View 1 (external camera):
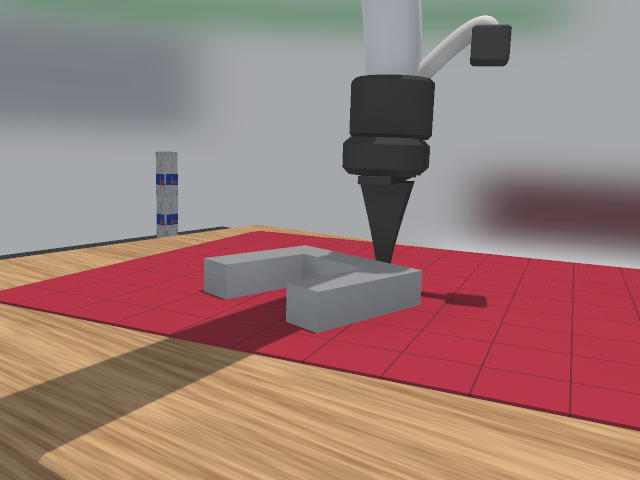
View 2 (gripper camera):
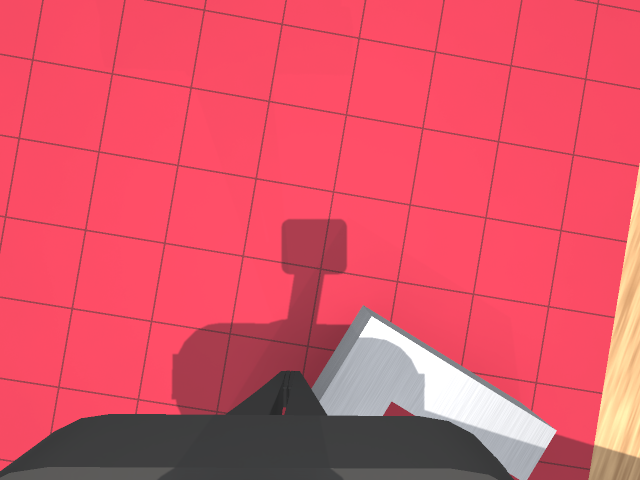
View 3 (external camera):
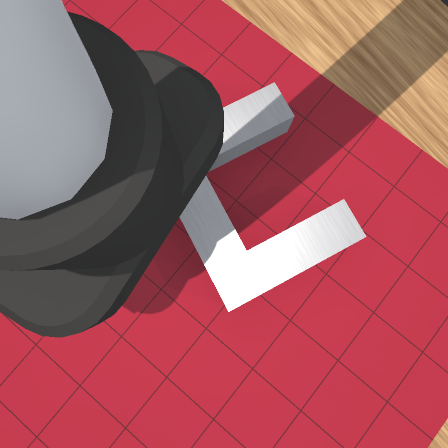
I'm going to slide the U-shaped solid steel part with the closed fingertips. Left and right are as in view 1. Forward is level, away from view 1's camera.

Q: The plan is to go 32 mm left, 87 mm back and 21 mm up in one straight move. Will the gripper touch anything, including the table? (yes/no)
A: yes
